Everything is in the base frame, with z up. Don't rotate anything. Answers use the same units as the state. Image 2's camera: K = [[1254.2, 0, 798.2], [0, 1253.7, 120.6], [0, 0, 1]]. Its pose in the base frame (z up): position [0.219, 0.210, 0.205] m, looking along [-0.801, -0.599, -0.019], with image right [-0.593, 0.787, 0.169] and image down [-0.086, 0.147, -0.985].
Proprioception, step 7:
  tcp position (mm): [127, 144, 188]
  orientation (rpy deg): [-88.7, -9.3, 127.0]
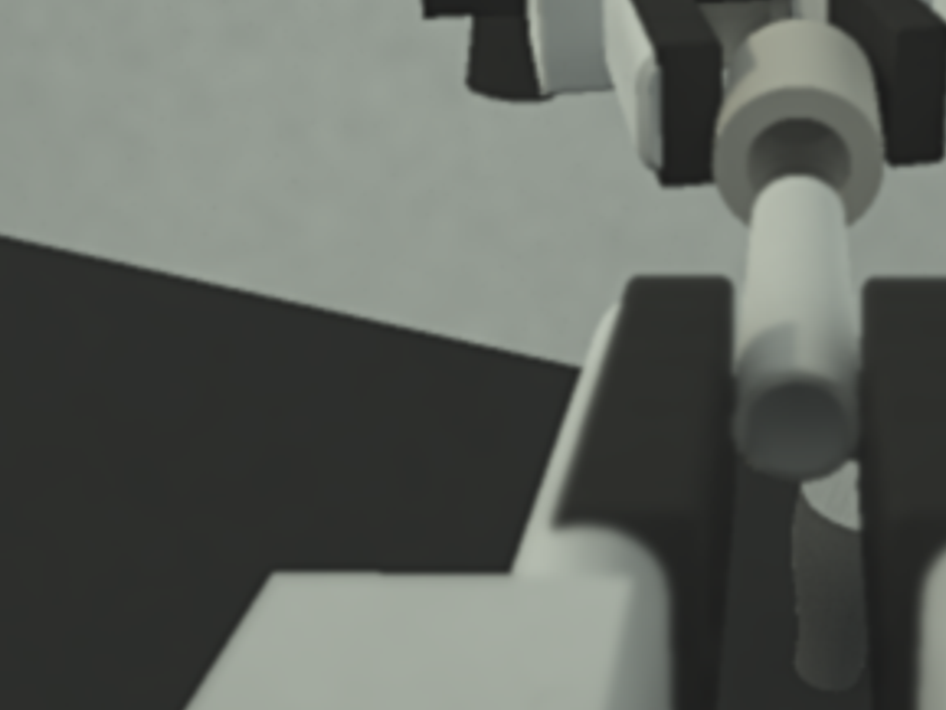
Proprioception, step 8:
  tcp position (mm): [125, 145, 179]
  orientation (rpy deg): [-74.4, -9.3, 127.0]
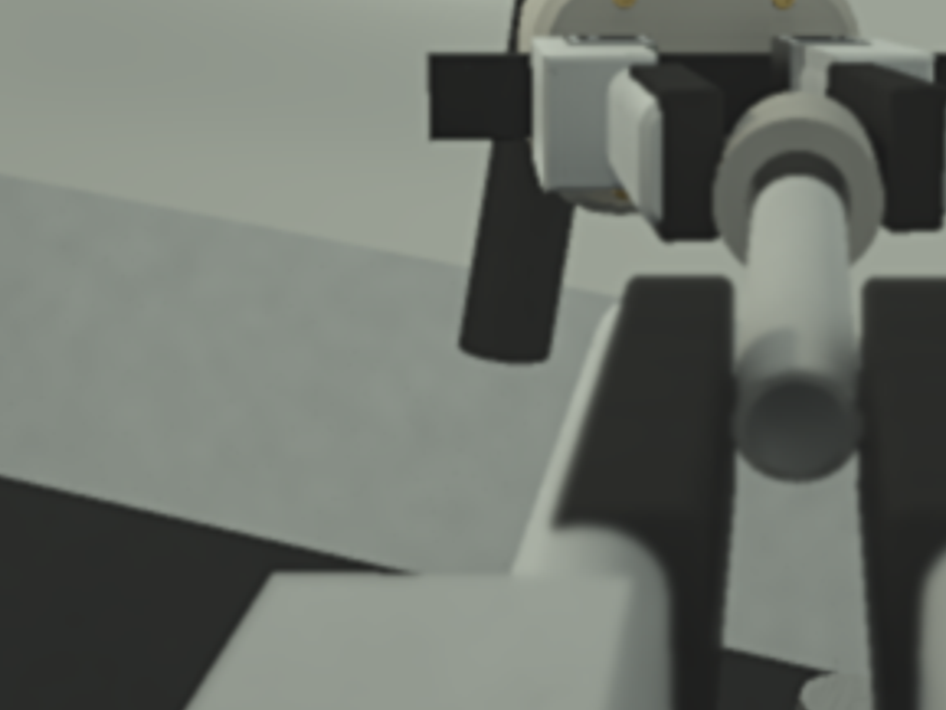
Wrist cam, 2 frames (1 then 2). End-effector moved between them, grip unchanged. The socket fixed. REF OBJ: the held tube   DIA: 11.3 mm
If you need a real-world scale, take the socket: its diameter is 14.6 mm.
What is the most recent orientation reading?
[-74.4, -9.3, 127.0]
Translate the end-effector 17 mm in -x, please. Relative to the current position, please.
[-17, 0, 0]
